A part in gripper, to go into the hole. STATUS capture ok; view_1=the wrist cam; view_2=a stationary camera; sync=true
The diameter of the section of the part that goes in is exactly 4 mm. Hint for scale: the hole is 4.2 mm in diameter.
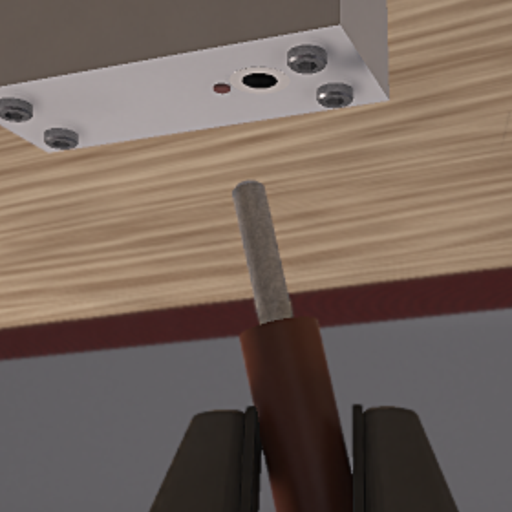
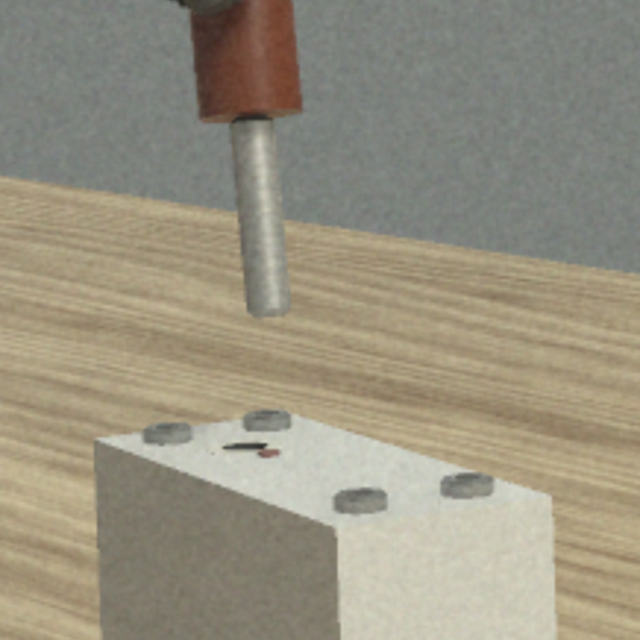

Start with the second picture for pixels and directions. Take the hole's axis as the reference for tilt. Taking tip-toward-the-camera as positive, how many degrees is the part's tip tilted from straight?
11 degrees
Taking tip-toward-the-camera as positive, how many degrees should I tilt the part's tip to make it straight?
-11 degrees
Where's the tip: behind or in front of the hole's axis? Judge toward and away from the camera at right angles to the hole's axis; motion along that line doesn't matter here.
In front
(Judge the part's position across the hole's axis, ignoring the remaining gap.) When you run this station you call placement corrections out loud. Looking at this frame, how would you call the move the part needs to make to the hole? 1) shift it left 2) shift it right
1
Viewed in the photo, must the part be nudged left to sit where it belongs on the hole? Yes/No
Yes
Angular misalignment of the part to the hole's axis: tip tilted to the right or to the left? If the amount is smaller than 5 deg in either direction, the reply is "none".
none
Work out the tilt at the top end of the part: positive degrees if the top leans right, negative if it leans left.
-3°
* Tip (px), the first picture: (247, 184)
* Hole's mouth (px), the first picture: (259, 80)
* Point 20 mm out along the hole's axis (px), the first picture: (260, 245)
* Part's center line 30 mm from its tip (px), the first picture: (300, 429)
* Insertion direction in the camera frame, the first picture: [-0.01, -0.99, 0.13]
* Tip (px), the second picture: (269, 316)
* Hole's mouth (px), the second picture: (245, 447)
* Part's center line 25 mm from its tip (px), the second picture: (243, 39)
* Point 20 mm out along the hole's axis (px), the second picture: (237, 225)
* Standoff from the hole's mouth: 11.9 mm
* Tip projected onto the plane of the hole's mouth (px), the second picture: (274, 448)
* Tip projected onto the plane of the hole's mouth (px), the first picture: (246, 89)
